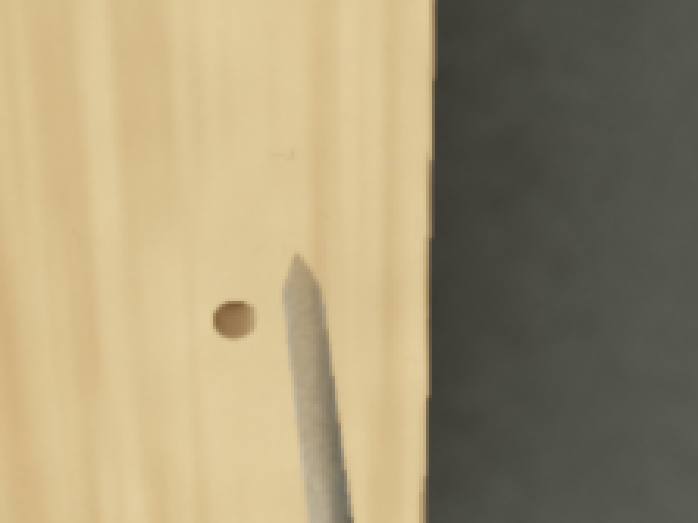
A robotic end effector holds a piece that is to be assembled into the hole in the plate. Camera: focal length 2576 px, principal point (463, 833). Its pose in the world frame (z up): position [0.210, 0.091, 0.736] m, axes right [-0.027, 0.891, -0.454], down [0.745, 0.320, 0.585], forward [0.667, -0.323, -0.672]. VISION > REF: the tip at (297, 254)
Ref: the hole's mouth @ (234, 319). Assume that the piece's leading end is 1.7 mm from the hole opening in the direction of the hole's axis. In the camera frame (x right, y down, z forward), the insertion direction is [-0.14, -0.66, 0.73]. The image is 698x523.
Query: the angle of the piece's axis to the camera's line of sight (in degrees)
37 degrees
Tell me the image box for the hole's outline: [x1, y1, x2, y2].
[212, 300, 257, 339]
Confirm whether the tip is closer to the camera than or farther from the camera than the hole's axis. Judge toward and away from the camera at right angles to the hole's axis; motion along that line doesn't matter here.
closer
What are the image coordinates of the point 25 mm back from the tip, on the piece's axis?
(327, 494)
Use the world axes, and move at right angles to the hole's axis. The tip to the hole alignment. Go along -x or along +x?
+x
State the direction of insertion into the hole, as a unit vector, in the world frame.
[0.00, -0.58, -0.82]
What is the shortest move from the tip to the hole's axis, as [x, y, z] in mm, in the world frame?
[6.0, -3.6, 2.6]
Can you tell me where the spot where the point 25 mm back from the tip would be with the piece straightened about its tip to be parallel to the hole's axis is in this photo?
(335, 450)
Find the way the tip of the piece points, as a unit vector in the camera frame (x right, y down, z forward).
[-0.12, -0.76, 0.64]
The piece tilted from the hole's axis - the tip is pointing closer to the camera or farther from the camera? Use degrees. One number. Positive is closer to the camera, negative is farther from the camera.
8
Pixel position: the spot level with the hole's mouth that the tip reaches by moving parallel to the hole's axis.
(295, 242)
